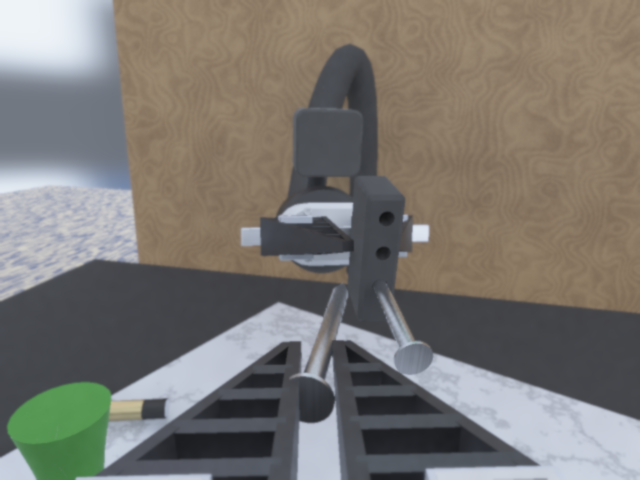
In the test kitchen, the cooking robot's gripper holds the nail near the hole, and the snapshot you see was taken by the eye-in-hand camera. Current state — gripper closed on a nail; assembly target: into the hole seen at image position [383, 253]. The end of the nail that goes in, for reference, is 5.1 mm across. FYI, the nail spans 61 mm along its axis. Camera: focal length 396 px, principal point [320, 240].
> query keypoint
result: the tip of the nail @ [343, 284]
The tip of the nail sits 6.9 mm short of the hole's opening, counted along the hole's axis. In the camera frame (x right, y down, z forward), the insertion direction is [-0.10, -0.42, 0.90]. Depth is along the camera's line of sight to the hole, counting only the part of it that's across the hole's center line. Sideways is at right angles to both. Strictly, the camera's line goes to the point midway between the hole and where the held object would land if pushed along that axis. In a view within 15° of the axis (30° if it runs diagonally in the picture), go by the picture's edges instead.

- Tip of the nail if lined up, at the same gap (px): [388, 262]
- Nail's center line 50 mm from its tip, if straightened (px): [376, 393]
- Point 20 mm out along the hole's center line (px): [398, 281]
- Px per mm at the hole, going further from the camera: 2.4
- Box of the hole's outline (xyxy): [375, 246, 390, 260]
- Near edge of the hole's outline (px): [380, 247]

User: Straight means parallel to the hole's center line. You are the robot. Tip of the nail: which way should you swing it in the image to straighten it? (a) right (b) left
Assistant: b

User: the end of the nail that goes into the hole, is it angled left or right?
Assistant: right
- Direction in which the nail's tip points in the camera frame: [0.18, -0.28, 0.94]

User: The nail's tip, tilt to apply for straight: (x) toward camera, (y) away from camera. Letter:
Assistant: x

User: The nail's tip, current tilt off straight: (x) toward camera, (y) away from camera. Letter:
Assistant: y
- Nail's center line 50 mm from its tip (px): [317, 367]

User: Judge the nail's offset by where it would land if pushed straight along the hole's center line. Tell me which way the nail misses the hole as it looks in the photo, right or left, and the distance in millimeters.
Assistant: Left, 17.2 millimeters

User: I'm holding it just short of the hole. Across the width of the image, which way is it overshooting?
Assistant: To the left.
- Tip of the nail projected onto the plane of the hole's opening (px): [340, 274]
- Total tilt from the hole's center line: 18 deg
